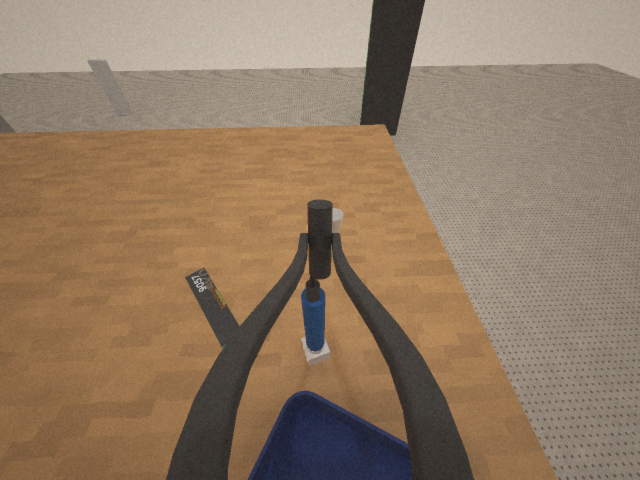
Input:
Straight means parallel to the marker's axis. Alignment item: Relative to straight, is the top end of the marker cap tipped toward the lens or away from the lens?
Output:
The top end is tipped 18° away from the lens.
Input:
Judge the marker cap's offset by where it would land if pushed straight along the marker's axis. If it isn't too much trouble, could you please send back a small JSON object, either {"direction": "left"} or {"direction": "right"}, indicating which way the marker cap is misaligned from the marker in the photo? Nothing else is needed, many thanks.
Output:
{"direction": "right"}
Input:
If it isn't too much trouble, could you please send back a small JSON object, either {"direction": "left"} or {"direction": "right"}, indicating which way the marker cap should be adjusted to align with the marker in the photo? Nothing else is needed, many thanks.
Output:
{"direction": "left"}
